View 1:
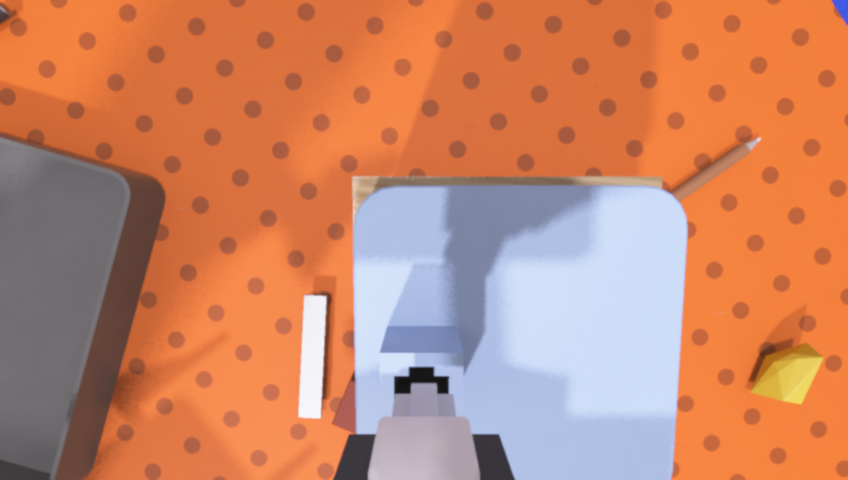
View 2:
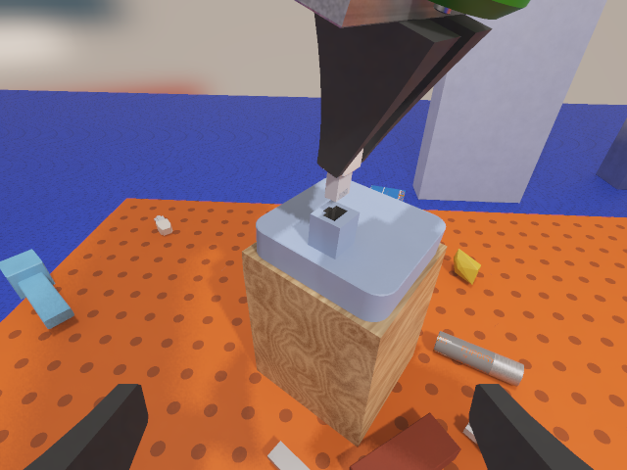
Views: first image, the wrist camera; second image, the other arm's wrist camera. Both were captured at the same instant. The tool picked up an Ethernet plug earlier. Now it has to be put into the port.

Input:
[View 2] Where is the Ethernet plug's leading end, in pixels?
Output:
(336, 195)

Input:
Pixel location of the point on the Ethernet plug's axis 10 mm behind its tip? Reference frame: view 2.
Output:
(339, 177)

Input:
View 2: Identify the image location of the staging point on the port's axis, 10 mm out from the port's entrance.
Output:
(337, 196)

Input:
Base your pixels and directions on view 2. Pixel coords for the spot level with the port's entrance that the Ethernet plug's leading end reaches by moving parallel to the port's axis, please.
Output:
(334, 212)

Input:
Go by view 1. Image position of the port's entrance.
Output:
(421, 392)

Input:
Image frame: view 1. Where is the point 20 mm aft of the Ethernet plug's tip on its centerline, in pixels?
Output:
(424, 469)

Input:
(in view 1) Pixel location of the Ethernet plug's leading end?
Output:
(424, 409)

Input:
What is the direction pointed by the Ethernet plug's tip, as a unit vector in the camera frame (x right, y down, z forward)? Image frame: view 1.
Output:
[0.00, -0.11, 0.99]

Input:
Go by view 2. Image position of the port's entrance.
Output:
(335, 213)

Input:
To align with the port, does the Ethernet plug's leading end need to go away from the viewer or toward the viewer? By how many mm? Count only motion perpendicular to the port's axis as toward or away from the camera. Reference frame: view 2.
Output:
Toward, 0.9 mm

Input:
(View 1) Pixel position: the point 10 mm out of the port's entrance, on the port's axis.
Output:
(421, 413)

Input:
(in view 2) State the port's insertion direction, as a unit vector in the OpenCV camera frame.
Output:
[-0.07, 0.78, 0.62]

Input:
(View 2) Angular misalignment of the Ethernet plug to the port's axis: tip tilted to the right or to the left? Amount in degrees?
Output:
0 deg

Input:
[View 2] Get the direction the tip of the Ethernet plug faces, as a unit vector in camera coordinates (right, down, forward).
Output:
[-0.07, 0.78, 0.62]

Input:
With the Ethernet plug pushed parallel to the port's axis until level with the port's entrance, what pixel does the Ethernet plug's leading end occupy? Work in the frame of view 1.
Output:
(424, 388)
